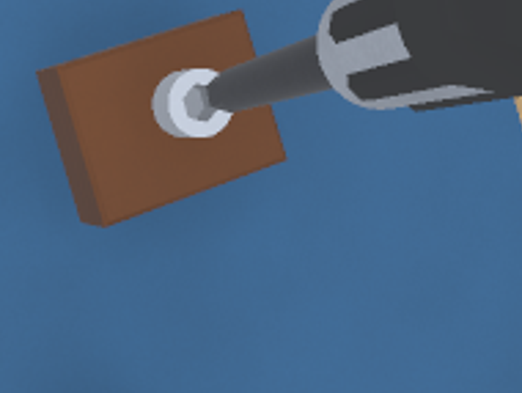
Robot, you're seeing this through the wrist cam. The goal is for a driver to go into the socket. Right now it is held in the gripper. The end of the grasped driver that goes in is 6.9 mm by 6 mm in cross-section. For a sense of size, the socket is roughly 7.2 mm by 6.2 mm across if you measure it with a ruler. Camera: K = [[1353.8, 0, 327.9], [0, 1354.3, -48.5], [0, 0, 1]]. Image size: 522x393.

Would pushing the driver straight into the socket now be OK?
No. Swing the driver's tail end 3° toward the bottom of the picture and 8° to the far side, pivoting on its leading end. Roll it 6° counterclockwise, as seen from its tail end. Shift the driver 1.4 mm toward the bottom of the picture and 2.6 mm to the far side. Then slide it straight in.

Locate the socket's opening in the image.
(201, 102)

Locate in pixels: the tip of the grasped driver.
(225, 92)

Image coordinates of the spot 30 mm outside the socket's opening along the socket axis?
(264, 98)

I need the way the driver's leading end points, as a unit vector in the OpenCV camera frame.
[-0.28, 0.16, 0.95]

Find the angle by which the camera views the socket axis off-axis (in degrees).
19°

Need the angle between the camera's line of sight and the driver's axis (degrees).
12°

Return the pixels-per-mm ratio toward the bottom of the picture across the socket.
5.7

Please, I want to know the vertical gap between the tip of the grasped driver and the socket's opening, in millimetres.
19.5 mm

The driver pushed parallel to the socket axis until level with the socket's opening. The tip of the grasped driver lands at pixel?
(186, 95)

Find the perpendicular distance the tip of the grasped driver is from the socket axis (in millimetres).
3.0 mm
